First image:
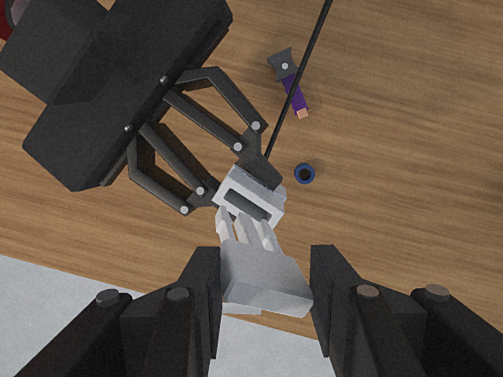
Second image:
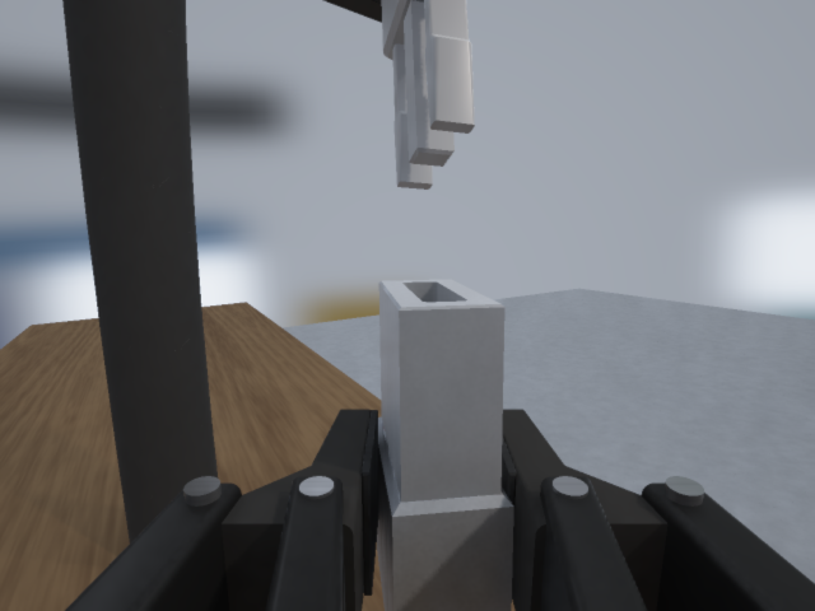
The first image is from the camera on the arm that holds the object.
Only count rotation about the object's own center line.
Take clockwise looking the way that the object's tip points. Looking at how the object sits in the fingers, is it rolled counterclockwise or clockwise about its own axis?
clockwise
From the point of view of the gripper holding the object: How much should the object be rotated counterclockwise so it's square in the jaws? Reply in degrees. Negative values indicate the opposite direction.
+26.9
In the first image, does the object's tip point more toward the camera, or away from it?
away
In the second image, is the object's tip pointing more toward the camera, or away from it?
toward
